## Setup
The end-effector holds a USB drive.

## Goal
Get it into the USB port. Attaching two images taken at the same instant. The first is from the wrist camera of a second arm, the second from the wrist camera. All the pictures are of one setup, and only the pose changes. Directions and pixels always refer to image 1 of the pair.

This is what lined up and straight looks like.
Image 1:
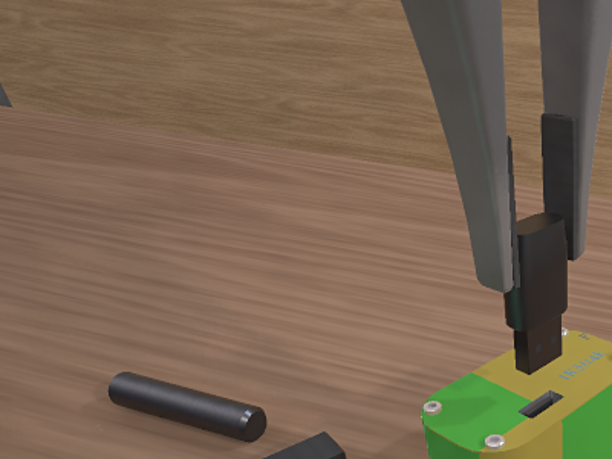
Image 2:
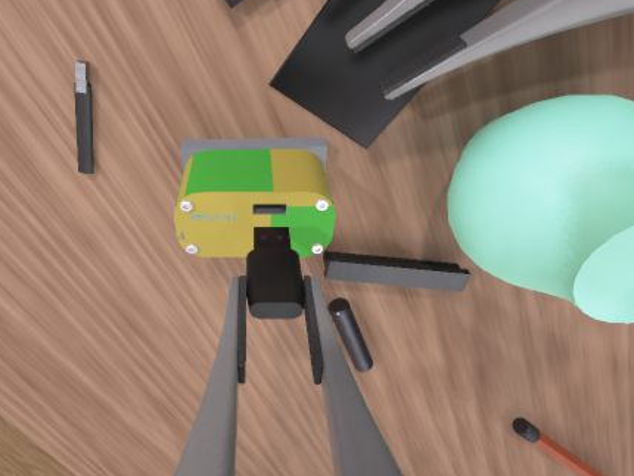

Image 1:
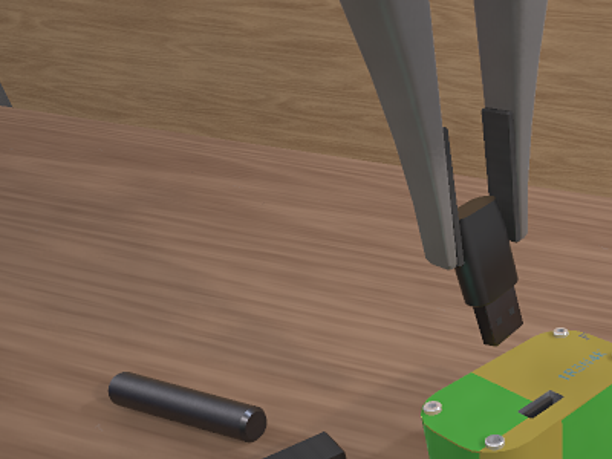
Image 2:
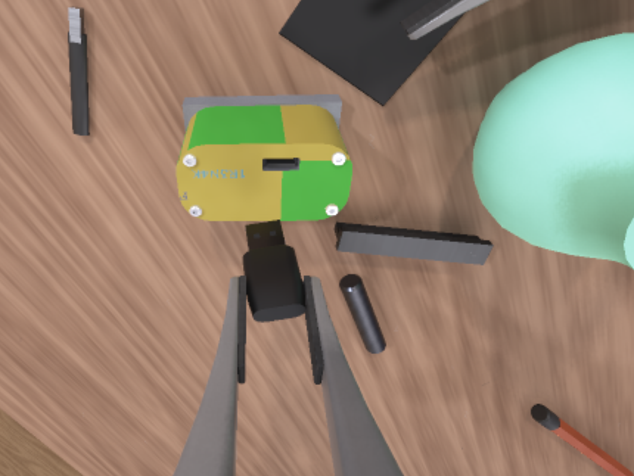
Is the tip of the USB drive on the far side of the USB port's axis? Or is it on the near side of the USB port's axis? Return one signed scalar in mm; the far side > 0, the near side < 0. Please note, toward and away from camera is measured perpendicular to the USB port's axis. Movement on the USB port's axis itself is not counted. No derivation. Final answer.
17.1
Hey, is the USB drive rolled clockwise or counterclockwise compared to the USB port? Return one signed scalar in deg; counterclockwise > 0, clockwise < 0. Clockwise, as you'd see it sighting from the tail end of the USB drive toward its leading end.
6.4

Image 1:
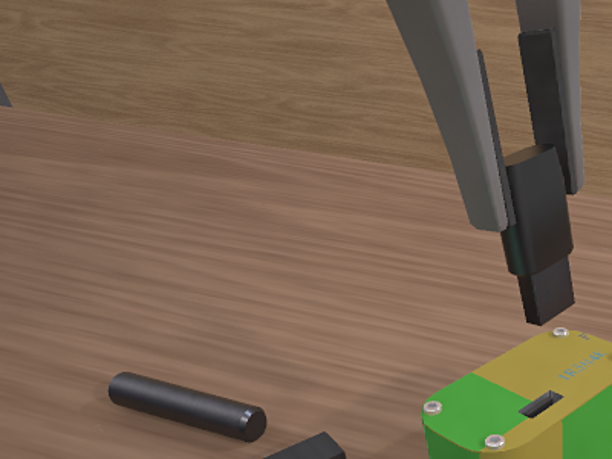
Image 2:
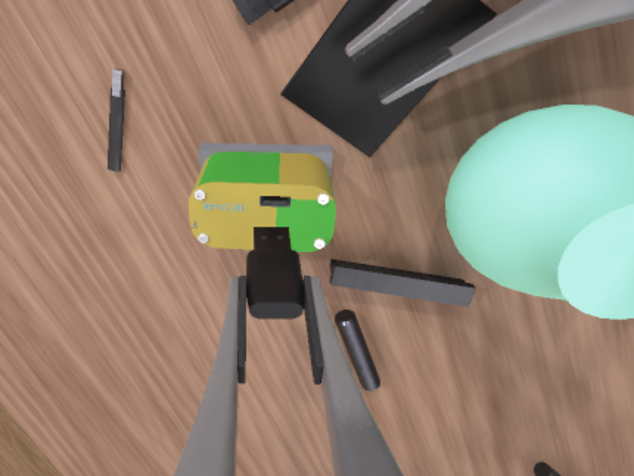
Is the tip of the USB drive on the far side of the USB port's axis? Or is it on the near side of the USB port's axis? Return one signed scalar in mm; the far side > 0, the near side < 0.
-1.6
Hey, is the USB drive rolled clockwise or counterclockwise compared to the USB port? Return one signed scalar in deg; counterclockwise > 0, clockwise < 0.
0.0

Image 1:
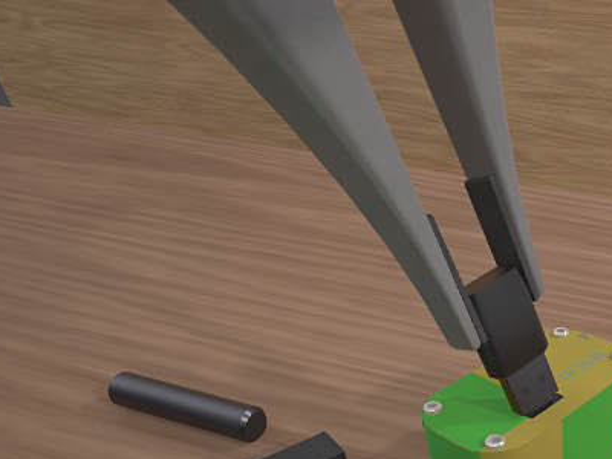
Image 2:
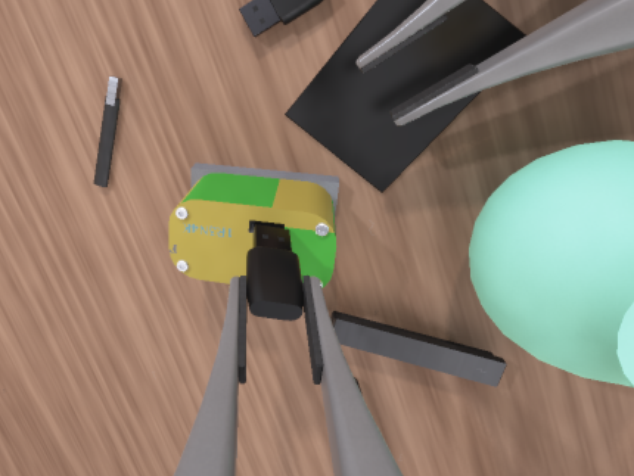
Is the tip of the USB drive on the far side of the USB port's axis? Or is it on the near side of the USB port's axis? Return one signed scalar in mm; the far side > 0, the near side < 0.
-1.4
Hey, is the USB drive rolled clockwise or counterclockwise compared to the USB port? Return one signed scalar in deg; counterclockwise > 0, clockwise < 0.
-9.9

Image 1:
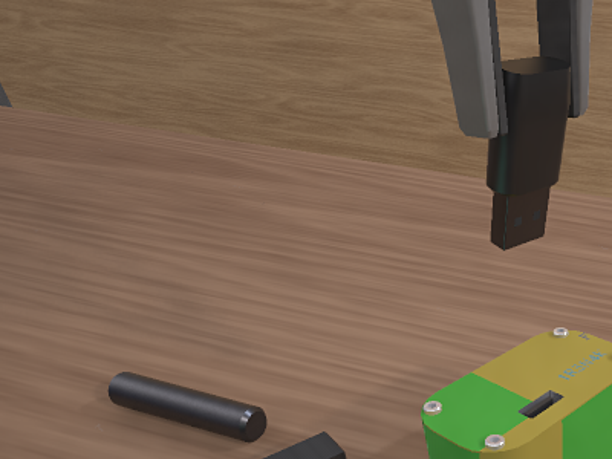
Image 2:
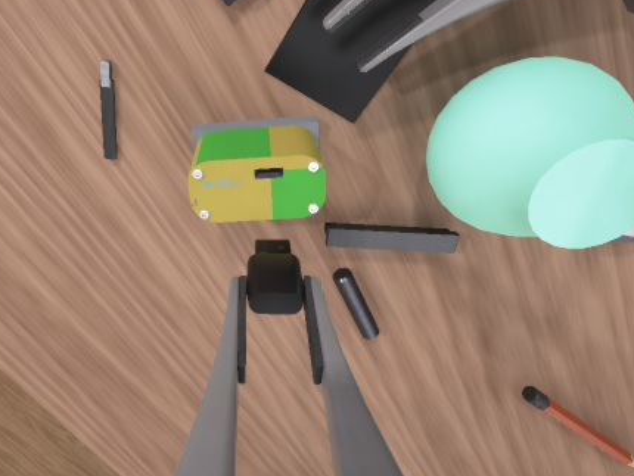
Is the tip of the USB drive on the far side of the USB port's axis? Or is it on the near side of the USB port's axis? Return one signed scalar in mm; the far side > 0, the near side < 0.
4.0
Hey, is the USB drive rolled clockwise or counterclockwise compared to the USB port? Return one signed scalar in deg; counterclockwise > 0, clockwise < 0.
-3.5
